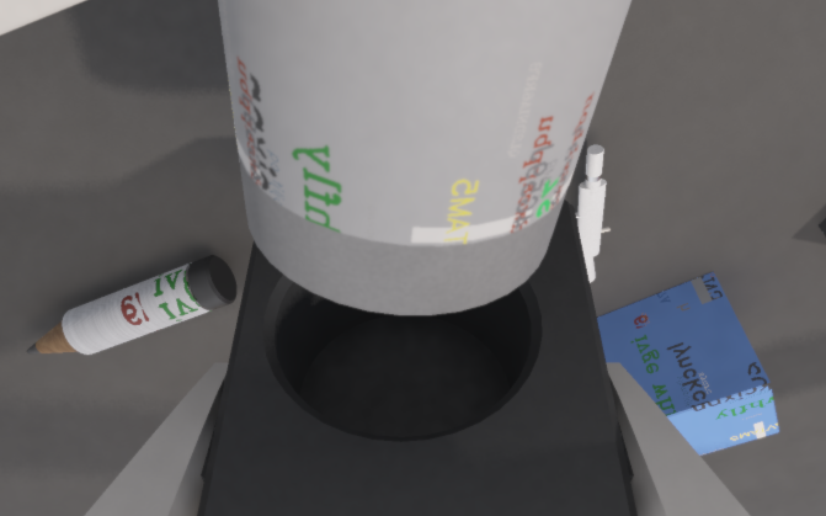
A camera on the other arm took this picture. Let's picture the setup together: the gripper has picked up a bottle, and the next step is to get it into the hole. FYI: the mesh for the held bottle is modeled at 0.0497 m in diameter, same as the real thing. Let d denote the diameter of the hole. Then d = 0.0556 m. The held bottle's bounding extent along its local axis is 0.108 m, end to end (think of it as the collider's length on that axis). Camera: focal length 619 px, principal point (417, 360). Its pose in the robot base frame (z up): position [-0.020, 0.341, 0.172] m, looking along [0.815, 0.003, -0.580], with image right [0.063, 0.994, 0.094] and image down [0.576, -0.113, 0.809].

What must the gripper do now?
Tilt the bottle's rear end 6° left and 6° to the near side, pivoting on its leading end. Shift the bottle 4.2 mm to the far side. Then push it straight in.

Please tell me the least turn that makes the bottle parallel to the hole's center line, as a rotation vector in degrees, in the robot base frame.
[0, 5, 6]

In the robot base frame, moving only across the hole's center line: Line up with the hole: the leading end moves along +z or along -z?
-z

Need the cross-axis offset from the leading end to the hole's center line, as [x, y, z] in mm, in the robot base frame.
[-0.1, 0.2, -4.2]

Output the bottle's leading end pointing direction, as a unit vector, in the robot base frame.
[0.98, -0.17, 0.07]

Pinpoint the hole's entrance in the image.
(402, 316)

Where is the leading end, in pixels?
(400, 216)

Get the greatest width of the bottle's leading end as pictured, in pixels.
274

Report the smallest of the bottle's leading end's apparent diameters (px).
170

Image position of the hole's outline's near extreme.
(406, 431)

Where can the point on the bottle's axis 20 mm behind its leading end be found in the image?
(411, 102)

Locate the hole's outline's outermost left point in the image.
(273, 320)

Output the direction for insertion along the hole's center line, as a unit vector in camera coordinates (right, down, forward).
[0.00, 0.56, 0.83]

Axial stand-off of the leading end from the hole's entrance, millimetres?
32.4 mm

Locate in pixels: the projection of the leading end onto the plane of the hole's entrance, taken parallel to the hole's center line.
(403, 332)
